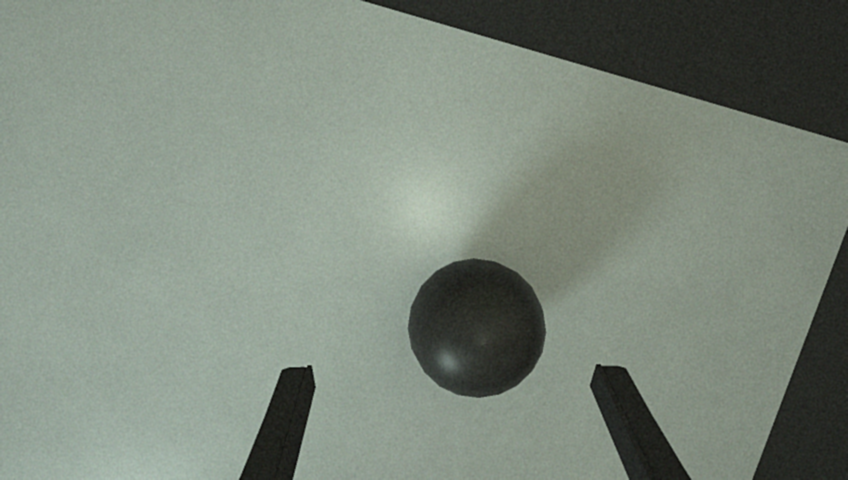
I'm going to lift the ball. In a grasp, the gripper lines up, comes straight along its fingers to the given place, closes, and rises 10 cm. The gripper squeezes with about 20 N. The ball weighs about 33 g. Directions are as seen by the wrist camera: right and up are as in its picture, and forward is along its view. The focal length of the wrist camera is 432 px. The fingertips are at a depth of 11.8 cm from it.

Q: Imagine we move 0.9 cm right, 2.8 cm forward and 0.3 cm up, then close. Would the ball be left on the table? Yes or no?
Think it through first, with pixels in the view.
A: Open fingertips: [363, 339] and [587, 339]
Their height above the table: 2.9 cm
Way in: clear.
The fingers overlap it by 1.7 cm from their tips.
Width at the pads: 4.4 cm
Once gripped, the pads press on it about 10° from head-on.
Weight: about 33 g
Center of mass: [475, 326]
The pads can hold that.
Answer: No

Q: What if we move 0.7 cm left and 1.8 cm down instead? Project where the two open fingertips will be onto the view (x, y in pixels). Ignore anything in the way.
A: [287, 440] and [566, 438]

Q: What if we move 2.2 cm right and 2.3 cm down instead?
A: [396, 459] and [673, 457]

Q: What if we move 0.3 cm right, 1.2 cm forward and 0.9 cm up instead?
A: [332, 332] and [585, 332]
